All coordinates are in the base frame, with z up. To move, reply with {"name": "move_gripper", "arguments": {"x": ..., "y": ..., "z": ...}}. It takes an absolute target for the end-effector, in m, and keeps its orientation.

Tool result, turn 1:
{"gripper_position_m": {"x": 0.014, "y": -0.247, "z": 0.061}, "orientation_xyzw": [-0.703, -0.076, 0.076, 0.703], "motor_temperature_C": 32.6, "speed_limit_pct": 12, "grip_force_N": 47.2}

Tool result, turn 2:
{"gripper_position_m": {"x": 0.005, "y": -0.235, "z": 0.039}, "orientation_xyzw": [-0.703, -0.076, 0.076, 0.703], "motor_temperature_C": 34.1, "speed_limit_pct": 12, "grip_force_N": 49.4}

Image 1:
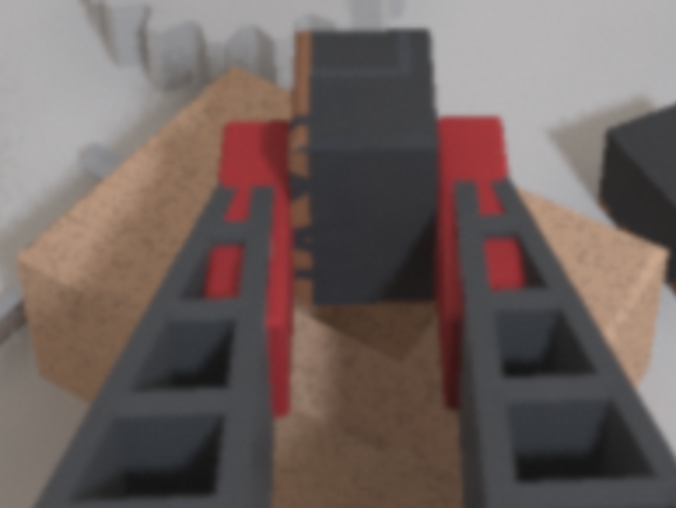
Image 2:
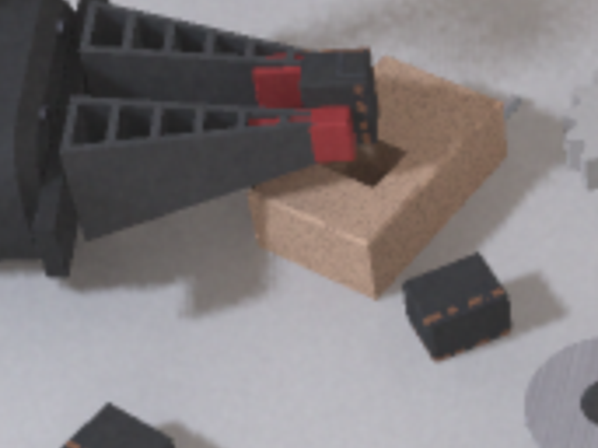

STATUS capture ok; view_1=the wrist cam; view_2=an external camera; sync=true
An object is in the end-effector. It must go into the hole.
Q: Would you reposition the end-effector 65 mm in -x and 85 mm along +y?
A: {"name": "move_gripper", "arguments": {"x": -0.060, "y": -0.150, "z": 0.039}}
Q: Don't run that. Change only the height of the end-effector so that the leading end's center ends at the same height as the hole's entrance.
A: {"name": "move_gripper", "arguments": {"x": 0.005, "y": -0.235, "z": 0.031}}
